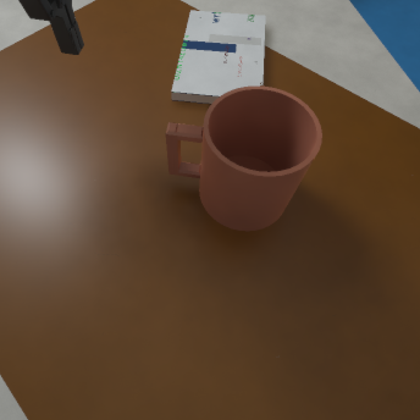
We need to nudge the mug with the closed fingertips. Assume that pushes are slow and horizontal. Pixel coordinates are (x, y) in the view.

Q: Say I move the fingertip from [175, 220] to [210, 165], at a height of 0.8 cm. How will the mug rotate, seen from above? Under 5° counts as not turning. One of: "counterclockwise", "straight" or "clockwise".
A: clockwise
